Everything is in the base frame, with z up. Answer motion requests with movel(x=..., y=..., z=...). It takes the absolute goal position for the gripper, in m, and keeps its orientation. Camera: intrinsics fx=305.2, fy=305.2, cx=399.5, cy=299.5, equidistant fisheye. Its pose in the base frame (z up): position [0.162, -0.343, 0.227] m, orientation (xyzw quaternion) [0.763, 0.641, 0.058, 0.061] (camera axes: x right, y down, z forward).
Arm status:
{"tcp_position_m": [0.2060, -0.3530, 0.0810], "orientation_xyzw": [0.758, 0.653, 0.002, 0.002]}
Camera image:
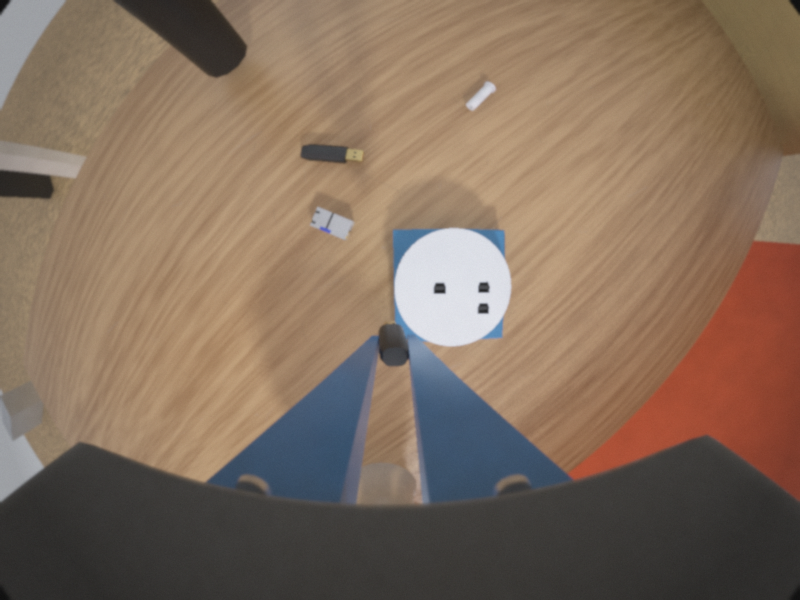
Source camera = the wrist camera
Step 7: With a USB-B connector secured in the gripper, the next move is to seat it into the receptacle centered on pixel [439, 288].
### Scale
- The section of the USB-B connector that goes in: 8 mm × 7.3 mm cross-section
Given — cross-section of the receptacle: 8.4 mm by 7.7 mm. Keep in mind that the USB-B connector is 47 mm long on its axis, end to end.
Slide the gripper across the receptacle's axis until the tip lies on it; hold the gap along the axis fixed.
movel(x=0.1946, y=-0.3183, z=0.0810)
